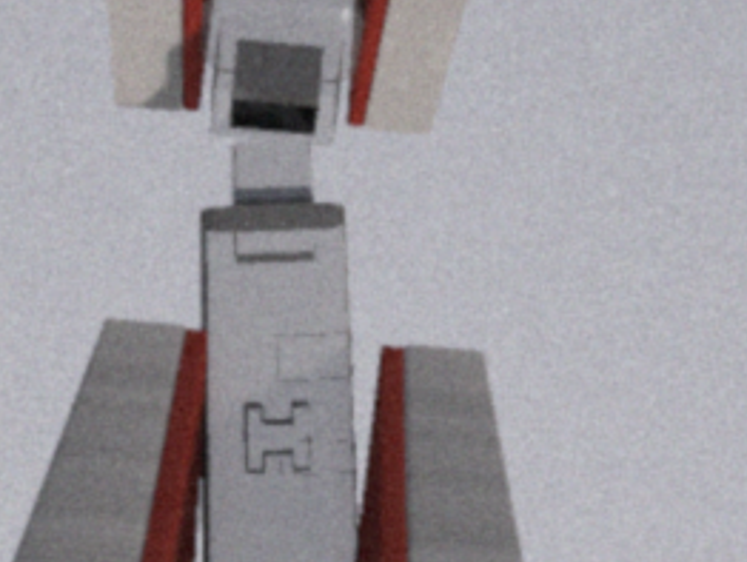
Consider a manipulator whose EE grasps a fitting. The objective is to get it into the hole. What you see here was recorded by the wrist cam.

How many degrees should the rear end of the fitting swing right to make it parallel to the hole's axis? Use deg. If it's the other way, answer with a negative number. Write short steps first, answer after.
Tip at (272, 147)
20 mm back along its center line: (278, 415)
If it were straight, that would be at (248, 398)
The difference has a component of 32.3 px right
At about 14.24 px/mm, that's 32.3 / 14.24 = 2.3 mm
Its rear end leans asin(2.3 / 20) = 7° that way, so its tip points left
Answer: -7
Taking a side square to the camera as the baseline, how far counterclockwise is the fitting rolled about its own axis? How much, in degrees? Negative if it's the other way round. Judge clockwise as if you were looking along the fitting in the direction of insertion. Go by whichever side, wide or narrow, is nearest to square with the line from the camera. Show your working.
Across its tip, its midline runs from (233, 148) to (310, 145)
Square to the camera, that would run from (233, 148) to (310, 146)
So it's rolled about 2° counterclockwise
Answer: 2
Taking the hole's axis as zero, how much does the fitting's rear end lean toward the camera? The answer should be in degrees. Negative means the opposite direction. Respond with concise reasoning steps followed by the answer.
If it were straight, the fitting would be seen about 60° from end-on
It's seen about 74° from end-on
Its rear end leans 74 - 60 = 14° away from the camera, so its tip points toward the camera
Answer: -14
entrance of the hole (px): (273, 117)
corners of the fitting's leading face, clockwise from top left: (231, 142), (310, 139), (311, 152), (234, 154)
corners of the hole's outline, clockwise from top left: (230, 98), (319, 107), (314, 135), (229, 127)
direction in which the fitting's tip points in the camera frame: [-0.04, -0.94, 0.33]
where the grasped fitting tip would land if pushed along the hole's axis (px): (274, 117)
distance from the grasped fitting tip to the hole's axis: 0.1 mm
